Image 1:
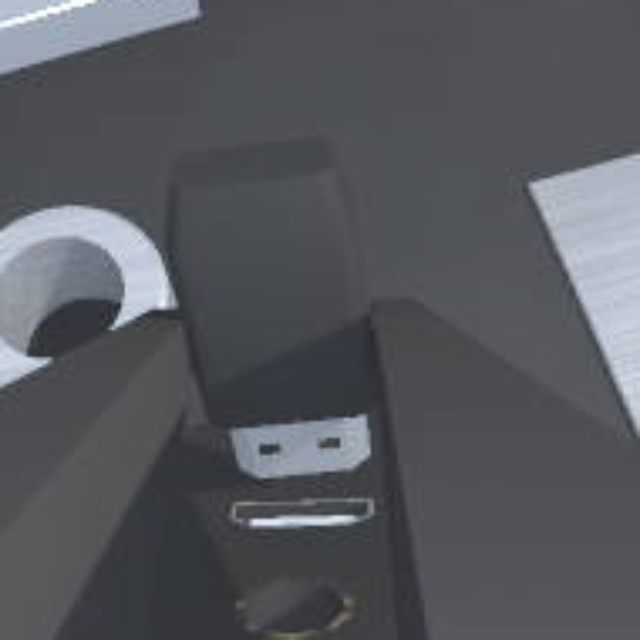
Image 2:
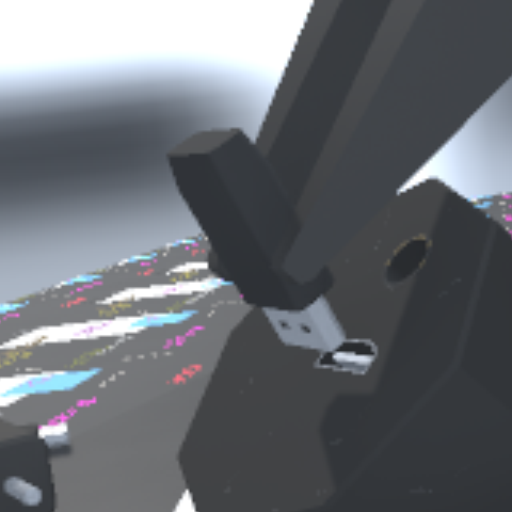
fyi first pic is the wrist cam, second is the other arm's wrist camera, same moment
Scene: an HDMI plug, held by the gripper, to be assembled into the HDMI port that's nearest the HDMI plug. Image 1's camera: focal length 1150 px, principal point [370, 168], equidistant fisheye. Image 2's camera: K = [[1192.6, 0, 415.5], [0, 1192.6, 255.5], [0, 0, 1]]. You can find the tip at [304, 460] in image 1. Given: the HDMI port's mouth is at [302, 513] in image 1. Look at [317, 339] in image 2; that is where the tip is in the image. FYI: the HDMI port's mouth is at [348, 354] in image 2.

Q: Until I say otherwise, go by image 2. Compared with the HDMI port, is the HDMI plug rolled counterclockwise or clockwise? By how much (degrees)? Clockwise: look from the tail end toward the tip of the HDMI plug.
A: counterclockwise, 1°

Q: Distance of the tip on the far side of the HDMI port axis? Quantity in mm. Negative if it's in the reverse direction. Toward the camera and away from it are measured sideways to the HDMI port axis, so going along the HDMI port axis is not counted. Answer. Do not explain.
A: 0.3
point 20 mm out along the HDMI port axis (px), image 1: [289, 339]
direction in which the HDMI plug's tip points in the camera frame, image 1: [0.10, 0.87, 0.49]
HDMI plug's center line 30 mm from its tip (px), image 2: [224, 179]
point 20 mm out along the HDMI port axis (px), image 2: [258, 281]
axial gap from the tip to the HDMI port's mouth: 5.8 mm
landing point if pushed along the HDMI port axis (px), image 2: [342, 360]
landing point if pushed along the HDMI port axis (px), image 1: [308, 508]

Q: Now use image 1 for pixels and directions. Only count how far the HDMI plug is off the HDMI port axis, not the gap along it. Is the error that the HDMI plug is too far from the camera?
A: Yes

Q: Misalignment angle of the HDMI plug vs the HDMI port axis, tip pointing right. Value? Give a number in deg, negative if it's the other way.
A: 5

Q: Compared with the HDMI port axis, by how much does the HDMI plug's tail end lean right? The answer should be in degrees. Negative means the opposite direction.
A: -5
